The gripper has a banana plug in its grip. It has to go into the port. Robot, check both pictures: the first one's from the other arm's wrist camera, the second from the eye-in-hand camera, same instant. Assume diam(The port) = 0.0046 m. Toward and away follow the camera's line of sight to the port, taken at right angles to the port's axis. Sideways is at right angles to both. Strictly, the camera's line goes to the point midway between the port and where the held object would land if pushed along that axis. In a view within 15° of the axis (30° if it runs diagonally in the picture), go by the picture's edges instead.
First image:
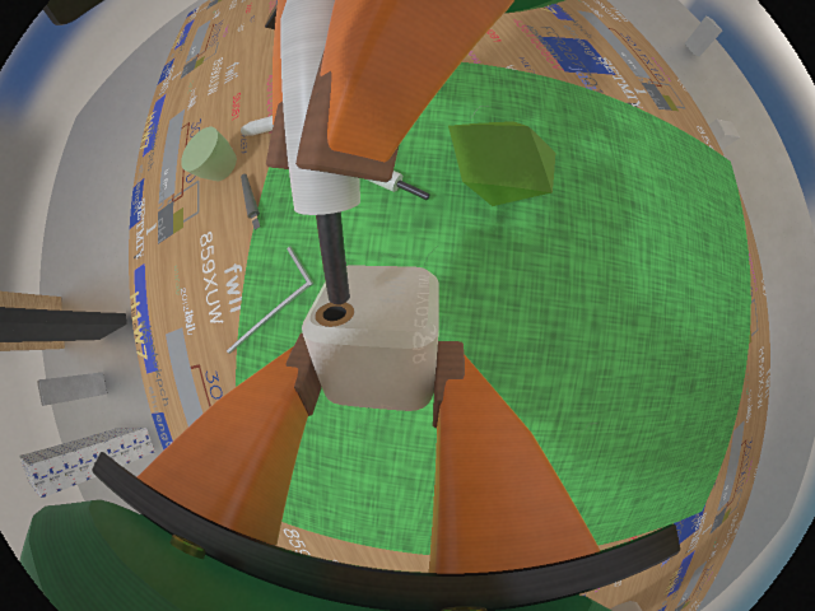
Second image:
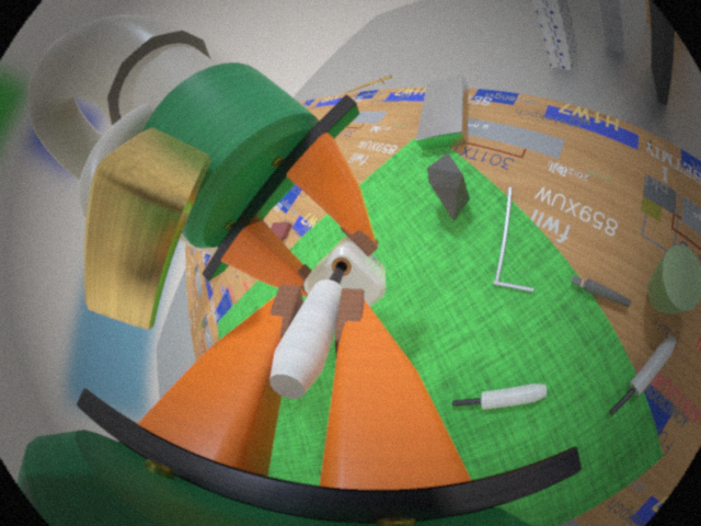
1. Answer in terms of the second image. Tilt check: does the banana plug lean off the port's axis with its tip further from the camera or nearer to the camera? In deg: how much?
nearer, 2°

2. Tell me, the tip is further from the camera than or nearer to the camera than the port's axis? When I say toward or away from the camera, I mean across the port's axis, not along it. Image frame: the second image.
further
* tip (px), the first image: (339, 300)
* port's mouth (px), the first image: (334, 313)
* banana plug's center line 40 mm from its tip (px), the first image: (318, 59)
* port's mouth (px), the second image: (341, 266)
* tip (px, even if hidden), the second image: (338, 272)
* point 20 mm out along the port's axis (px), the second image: (331, 289)
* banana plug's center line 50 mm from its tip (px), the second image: (293, 371)
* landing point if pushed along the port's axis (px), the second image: (339, 270)
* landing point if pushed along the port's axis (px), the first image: (341, 312)
